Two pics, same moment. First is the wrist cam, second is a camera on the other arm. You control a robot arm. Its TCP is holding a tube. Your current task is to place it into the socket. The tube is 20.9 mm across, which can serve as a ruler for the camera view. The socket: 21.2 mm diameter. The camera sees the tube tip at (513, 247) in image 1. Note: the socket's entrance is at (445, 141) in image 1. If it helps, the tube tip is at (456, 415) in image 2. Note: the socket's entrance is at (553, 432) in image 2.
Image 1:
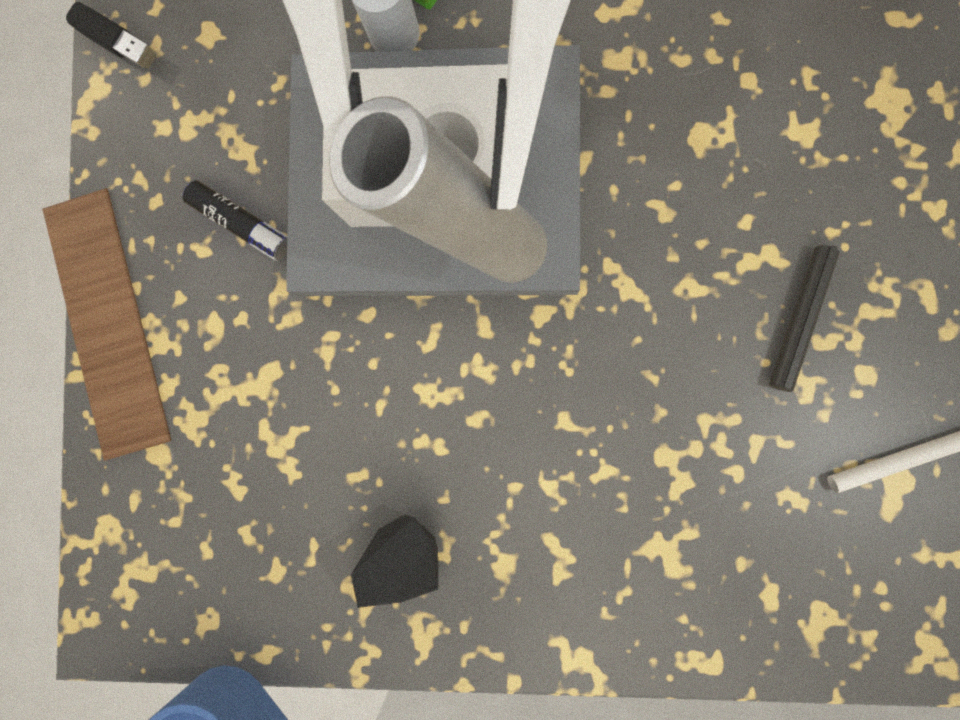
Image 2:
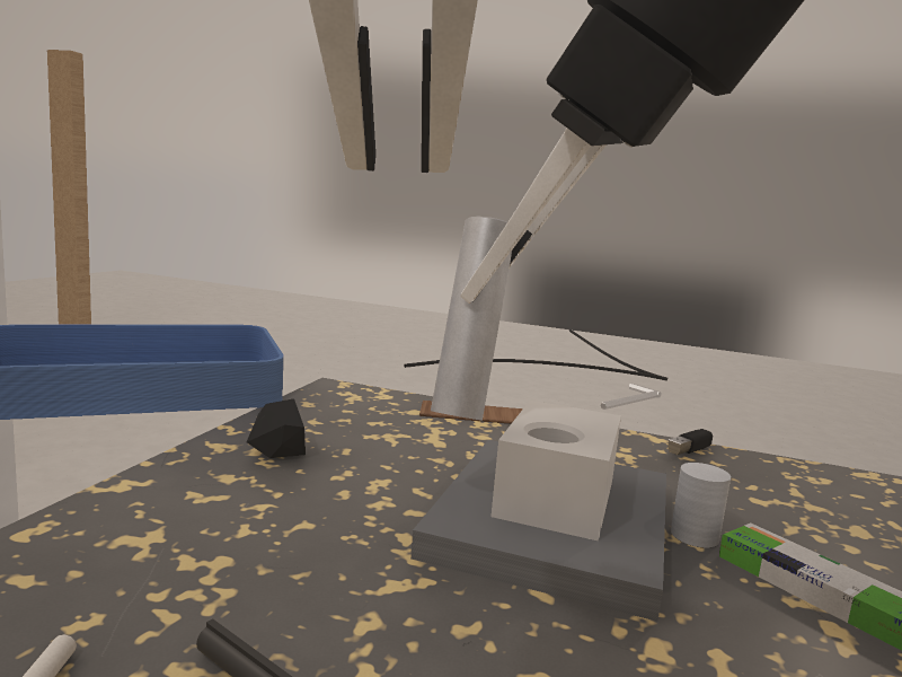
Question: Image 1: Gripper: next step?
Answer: Tilt the tube's tail end 17.1 deg right and 4.6 deg toward the camera, pivoting on its tip. Shift the tube 13.1 mm left and 40.2 mm away from the camera. Then slide it straight in.

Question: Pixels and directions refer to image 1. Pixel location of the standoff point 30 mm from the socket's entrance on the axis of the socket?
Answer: (430, 96)

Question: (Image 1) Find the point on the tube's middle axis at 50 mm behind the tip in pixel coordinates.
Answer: (442, 198)

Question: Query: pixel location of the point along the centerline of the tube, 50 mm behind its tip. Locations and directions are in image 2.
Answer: (478, 292)

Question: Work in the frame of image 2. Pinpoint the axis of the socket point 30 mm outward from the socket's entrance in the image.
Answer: (562, 361)

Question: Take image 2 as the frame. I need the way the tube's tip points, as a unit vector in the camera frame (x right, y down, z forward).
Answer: [-0.18, 0.98, -0.09]

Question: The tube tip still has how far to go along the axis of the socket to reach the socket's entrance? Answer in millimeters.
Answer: 7.2 mm

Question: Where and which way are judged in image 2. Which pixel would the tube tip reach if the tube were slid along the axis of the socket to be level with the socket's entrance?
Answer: (454, 432)

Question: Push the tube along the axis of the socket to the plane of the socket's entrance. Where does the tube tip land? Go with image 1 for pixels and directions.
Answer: (514, 253)

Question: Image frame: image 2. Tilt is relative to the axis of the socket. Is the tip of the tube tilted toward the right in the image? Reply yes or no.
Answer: no
